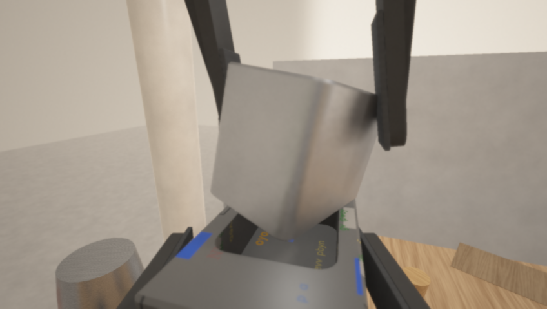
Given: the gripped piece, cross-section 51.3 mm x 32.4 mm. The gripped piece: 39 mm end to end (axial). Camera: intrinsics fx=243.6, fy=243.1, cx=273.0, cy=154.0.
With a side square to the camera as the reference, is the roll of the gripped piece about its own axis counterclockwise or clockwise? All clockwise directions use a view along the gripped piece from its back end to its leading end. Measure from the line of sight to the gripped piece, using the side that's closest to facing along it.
Clockwise
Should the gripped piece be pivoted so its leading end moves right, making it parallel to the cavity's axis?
Yes
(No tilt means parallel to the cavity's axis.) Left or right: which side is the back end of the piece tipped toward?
Right
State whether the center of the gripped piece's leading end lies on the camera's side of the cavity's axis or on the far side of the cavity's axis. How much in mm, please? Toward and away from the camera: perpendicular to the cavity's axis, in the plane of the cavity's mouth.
0 mm
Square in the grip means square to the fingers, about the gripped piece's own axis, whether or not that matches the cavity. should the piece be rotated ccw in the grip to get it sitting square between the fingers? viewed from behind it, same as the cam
yes
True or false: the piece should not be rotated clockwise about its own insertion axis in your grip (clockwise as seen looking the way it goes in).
True
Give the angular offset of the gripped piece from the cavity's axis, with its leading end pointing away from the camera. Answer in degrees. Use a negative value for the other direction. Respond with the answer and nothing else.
2
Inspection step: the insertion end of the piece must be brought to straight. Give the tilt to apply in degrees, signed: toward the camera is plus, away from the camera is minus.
2°
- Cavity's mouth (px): (289, 212)
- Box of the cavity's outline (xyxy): [206, 182, 339, 273]
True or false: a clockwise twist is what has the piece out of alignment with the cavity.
True
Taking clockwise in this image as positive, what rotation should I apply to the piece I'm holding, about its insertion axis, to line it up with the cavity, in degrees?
-24°
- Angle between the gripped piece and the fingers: 21°
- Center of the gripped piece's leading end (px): (291, 194)
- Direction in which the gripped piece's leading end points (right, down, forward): [-0.20, 0.94, 0.28]
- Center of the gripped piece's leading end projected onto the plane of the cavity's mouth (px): (291, 211)
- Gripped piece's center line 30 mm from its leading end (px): (312, 111)
